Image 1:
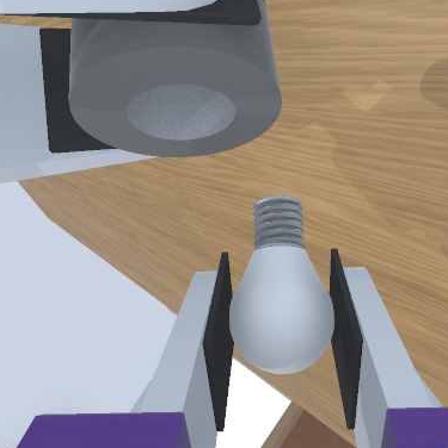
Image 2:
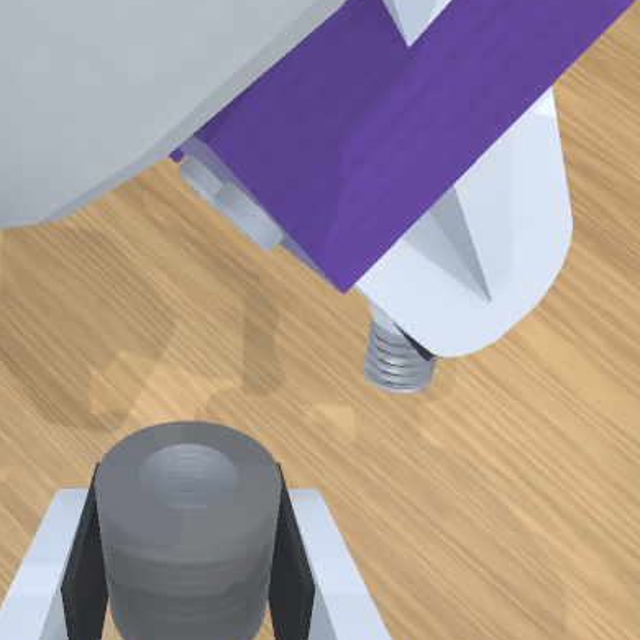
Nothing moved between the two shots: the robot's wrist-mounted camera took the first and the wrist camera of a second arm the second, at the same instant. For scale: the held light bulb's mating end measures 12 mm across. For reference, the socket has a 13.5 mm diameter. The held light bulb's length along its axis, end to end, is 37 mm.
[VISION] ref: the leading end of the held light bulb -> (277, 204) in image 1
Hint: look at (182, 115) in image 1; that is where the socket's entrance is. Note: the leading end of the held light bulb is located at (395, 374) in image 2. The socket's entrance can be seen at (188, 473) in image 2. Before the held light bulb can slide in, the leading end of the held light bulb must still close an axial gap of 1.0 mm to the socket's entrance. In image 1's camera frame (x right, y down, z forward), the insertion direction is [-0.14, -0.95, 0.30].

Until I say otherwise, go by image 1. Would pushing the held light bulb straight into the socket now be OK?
Not yet. Swing the held light bulb's tail end 7° right and 5° away from the camera, pivoting on its leading end. Shift the held light bulb 14 mm left and 43 mm toward the camera. Then guide it straight in.
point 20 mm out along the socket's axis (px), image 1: (194, 274)
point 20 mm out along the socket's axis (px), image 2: (188, 343)
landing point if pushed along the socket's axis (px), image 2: (394, 379)
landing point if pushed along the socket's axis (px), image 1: (277, 200)
